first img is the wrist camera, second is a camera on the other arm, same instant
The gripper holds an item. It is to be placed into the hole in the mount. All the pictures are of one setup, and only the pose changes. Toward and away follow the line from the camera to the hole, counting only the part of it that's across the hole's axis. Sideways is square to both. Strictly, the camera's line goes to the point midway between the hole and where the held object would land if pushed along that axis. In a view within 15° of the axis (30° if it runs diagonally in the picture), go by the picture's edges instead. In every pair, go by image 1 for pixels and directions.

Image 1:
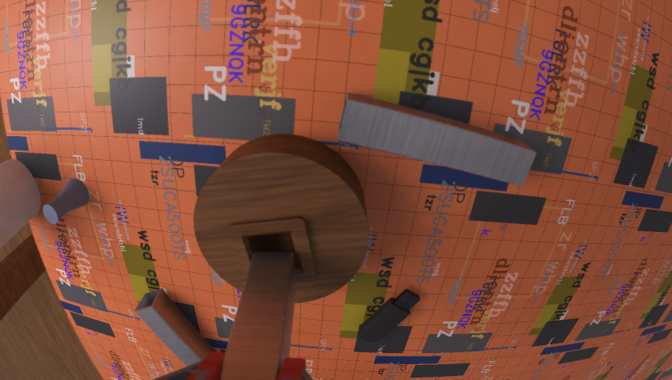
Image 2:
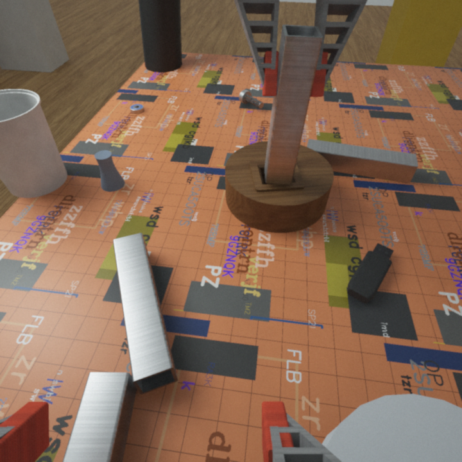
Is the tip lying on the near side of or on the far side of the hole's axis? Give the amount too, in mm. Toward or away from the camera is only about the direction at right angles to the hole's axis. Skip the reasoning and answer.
far side, 5.7 mm

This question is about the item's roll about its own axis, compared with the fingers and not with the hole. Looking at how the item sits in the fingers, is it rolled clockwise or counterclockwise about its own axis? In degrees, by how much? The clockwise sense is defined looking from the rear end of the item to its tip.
0°

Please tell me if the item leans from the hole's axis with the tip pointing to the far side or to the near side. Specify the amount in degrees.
0°

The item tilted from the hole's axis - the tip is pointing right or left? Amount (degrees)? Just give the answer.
left, 2°
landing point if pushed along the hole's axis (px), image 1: [276, 265]

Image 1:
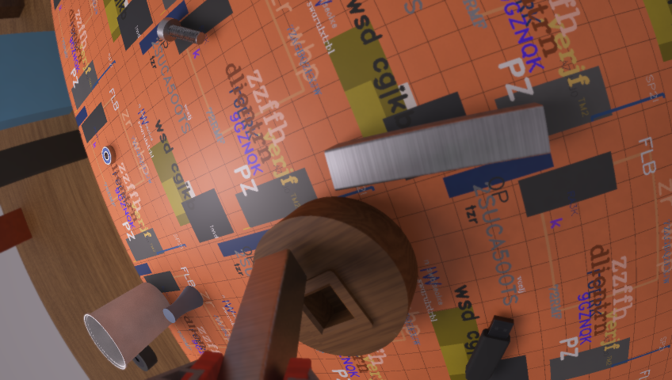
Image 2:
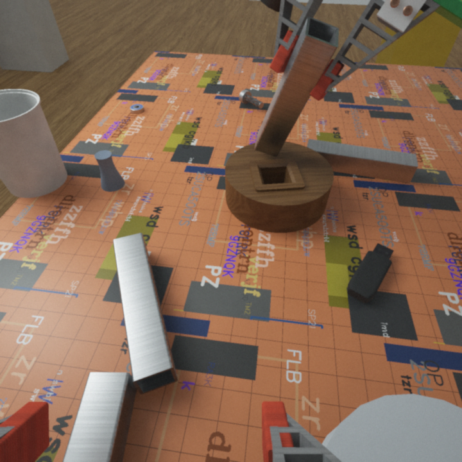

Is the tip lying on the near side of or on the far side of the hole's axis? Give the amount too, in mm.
near side, 8.7 mm

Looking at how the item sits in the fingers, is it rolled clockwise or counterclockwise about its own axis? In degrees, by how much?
counterclockwise, 23°

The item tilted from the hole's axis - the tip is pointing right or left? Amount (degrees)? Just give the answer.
left, 21°
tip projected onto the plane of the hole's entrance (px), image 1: [286, 263]

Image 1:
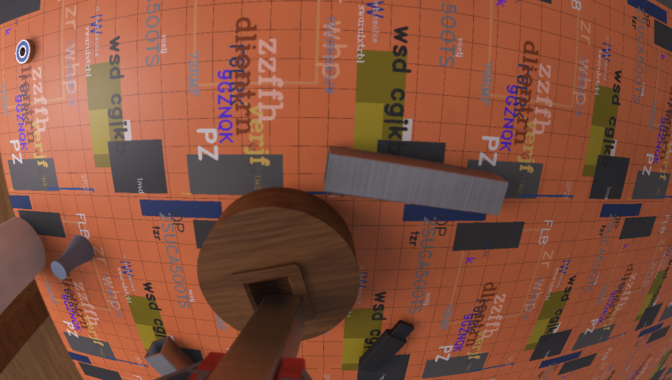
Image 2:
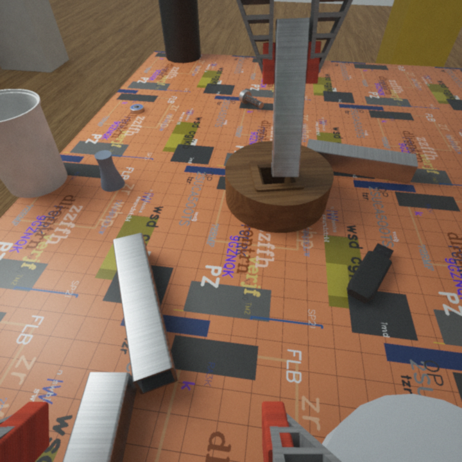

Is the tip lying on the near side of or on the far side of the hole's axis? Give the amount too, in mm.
far side, 3.6 mm

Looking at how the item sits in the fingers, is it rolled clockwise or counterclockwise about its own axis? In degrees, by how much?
counterclockwise, 1°

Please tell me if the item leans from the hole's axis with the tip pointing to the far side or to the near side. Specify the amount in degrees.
far side, 17°

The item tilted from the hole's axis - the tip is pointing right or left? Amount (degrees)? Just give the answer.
right, 7°
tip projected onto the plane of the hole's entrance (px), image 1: [285, 306]

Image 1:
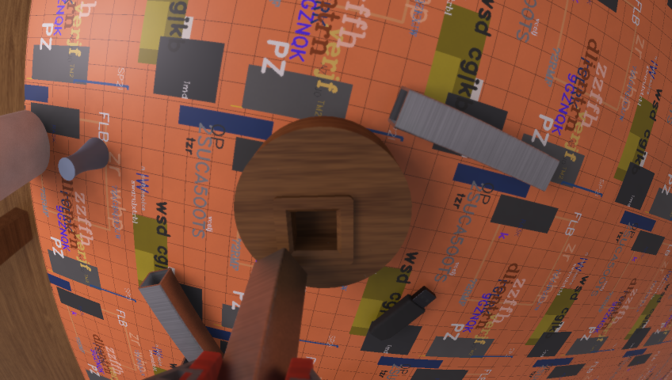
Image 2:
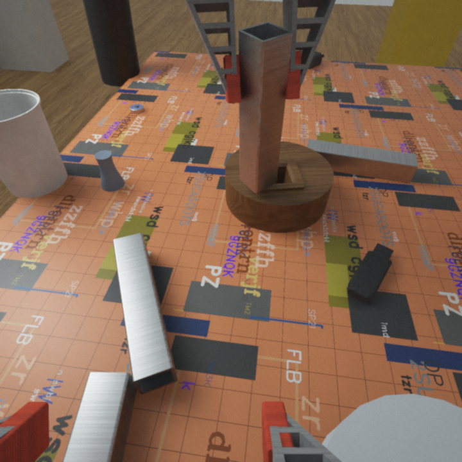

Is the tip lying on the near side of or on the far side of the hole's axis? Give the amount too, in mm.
far side, 19.7 mm

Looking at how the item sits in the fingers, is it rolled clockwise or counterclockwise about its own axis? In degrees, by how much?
counterclockwise, 31°

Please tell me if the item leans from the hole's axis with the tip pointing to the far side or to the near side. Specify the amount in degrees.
near side, 4°

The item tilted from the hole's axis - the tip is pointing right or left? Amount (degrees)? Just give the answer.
right, 1°
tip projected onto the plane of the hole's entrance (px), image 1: [282, 261]

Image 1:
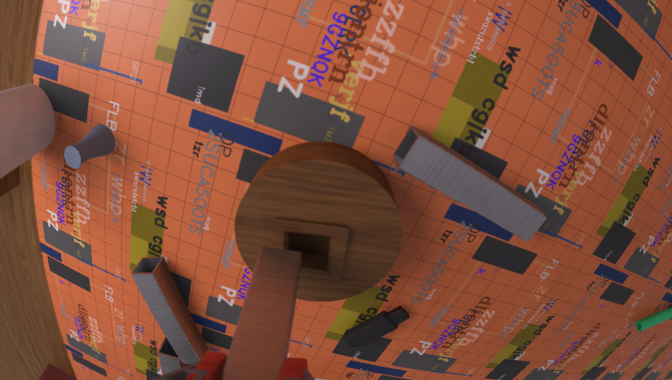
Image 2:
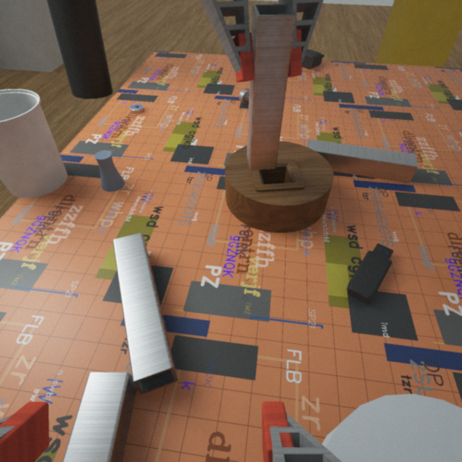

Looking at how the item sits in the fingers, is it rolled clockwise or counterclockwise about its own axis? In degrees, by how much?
clockwise, 9°

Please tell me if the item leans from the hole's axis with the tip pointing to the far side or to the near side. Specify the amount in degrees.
near side, 3°

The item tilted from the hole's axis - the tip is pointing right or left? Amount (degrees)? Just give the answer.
0°
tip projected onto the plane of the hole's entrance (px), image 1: [284, 250]

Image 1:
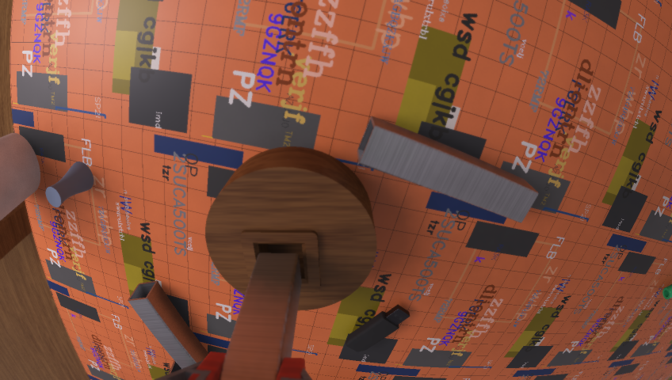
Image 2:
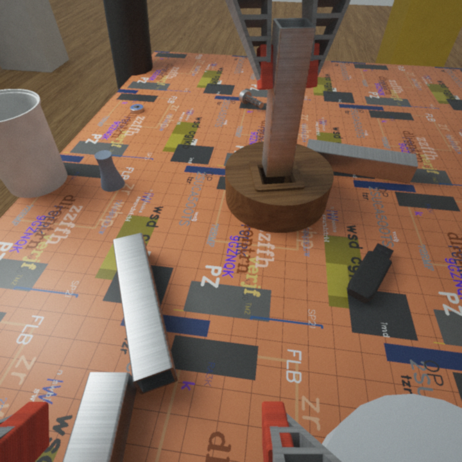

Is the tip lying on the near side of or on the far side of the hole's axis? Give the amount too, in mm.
0.0 mm

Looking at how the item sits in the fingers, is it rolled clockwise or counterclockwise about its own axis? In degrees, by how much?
0°

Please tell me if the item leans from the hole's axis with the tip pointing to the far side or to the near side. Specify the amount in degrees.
0°

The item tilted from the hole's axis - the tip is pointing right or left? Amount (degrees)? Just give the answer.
0°
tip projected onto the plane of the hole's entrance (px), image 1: [281, 264]
